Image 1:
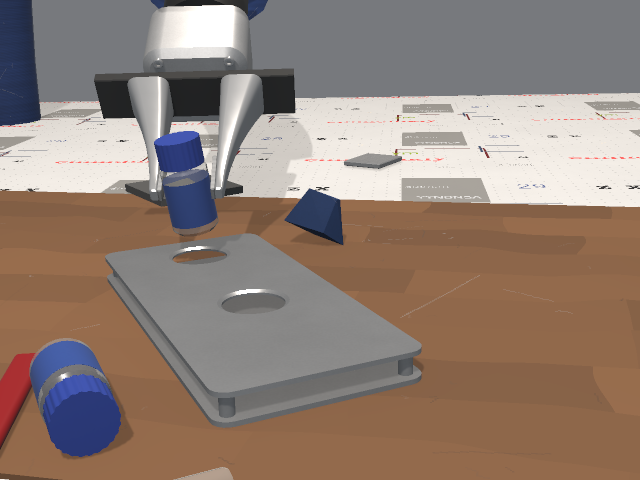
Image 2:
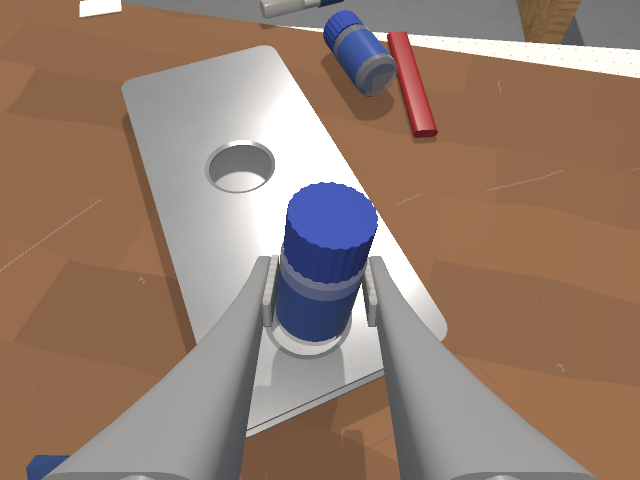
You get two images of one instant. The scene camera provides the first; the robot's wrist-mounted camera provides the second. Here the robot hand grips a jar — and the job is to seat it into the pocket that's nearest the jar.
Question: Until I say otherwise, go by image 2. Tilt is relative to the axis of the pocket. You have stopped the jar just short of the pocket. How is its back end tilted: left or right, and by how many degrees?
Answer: Right, 7.5°

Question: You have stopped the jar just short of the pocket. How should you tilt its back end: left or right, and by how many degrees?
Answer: Left, 7.5°

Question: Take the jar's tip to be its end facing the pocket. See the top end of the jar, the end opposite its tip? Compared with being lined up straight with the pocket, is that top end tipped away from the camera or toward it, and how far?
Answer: Away from the camera, 7.1 degrees.

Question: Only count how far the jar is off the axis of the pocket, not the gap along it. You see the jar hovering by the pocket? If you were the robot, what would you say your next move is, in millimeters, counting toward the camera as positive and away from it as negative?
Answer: -5 mm
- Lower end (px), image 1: (196, 228)
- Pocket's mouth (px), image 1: (199, 254)
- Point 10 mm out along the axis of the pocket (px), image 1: (198, 233)
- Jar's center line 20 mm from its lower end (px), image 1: (187, 187)
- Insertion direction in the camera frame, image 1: [0.03, 0.96, 0.28]
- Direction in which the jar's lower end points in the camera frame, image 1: [0.15, 0.91, 0.40]
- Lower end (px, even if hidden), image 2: (311, 316)
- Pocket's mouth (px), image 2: (308, 316)
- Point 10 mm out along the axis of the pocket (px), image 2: (307, 302)
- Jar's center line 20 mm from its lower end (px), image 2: (319, 275)
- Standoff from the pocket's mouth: 11 mm
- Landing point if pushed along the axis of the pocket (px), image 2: (311, 330)
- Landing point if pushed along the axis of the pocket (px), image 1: (198, 252)
